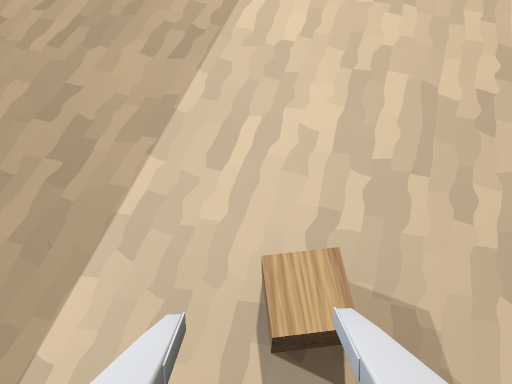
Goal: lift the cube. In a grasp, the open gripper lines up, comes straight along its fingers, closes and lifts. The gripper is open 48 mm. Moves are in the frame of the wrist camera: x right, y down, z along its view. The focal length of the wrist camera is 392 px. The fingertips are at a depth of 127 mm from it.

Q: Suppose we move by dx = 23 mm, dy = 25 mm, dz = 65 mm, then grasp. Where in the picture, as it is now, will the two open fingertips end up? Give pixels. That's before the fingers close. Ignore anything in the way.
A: [256, 328] and [354, 324]

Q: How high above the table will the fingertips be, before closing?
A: 14 mm

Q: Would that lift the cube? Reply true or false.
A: true
